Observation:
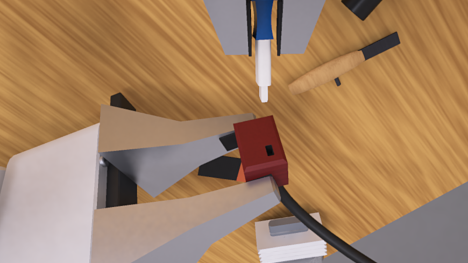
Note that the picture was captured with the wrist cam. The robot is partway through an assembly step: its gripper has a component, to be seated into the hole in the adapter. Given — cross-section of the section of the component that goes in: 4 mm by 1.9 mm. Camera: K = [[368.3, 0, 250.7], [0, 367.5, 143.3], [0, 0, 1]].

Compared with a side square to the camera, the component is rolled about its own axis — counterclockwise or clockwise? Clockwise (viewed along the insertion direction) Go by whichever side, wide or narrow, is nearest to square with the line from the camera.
counterclockwise
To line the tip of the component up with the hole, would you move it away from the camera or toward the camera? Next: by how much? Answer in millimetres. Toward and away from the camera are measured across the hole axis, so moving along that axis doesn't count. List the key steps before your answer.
Tip at (263, 100), hole at (269, 150)
Gap along the axis ≈ 23.9 mm
Pushed straight in, it lands at (268, 146)
Its miss has a component of 3.9 px away from the camera
Scale that way ≈ 2.34 px/mm
Offset = 3.9 / 2.34 = 1.7 mm
Final answer: toward, 1.7 mm
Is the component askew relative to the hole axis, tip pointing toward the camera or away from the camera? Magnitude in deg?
toward, 28°
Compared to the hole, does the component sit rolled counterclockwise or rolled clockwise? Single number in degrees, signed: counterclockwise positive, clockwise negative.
-1
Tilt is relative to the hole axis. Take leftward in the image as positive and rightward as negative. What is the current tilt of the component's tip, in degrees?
5°
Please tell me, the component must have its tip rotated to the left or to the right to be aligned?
To the right.
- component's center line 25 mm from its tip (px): (262, 11)
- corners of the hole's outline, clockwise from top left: (265, 146), (271, 144), (274, 154), (267, 156)
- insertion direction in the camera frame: [0.10, 0.58, 0.80]
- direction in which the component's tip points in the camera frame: [0.03, 0.90, 0.44]
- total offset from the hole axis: 1.7 mm
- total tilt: 28°
